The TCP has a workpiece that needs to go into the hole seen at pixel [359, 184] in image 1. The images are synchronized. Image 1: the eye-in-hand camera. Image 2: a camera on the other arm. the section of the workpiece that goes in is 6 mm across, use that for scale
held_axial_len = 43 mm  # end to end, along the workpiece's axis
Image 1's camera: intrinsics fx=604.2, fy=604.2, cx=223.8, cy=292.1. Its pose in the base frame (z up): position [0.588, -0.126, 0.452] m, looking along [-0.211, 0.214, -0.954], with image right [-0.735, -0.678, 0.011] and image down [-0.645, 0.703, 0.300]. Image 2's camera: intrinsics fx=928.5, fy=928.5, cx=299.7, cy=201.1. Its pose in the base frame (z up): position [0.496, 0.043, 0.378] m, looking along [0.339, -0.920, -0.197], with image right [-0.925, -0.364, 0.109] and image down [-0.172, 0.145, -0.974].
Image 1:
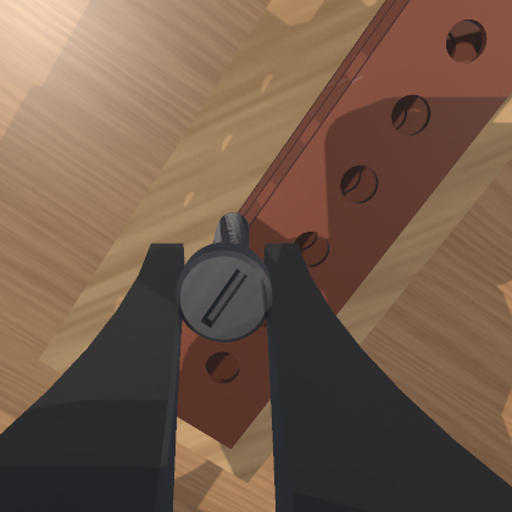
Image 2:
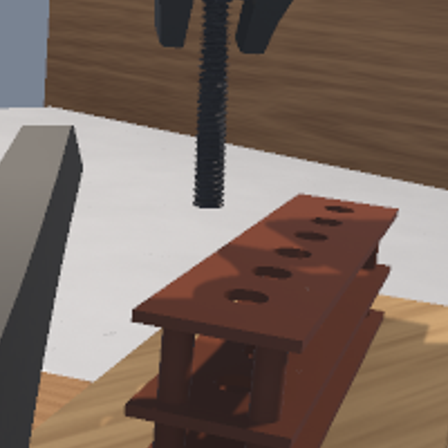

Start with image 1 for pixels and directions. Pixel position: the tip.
[233, 227]

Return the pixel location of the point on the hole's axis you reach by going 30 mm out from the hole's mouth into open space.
[405, 211]

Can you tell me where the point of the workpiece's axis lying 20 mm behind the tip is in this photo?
[229, 252]

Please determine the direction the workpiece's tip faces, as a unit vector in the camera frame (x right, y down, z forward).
[0.04, -0.29, 0.95]

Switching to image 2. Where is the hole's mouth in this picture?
[310, 236]

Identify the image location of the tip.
[208, 205]

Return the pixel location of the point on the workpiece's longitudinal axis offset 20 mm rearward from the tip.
[212, 99]

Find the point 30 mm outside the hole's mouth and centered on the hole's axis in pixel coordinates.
[327, 91]

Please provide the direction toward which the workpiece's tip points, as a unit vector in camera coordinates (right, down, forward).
[-0.06, 0.98, 0.21]

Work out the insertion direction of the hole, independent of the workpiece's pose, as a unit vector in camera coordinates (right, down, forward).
[-0.11, 0.97, 0.20]

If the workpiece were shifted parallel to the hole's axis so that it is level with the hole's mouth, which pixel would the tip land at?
[204, 243]

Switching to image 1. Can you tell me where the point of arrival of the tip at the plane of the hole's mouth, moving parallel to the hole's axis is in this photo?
[232, 220]

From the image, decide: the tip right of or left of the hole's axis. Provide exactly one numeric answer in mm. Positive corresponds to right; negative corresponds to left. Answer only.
-25

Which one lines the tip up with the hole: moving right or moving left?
right

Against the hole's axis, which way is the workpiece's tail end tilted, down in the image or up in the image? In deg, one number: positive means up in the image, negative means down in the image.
0.3

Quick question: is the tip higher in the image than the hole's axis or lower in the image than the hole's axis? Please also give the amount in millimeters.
lower, 7 mm

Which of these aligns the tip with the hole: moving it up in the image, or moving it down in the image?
up

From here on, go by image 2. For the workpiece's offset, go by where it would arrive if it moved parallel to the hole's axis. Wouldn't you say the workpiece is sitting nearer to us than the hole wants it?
Yes

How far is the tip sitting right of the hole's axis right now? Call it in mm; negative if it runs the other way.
-21

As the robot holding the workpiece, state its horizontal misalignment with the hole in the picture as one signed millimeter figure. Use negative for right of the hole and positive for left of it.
+21 mm
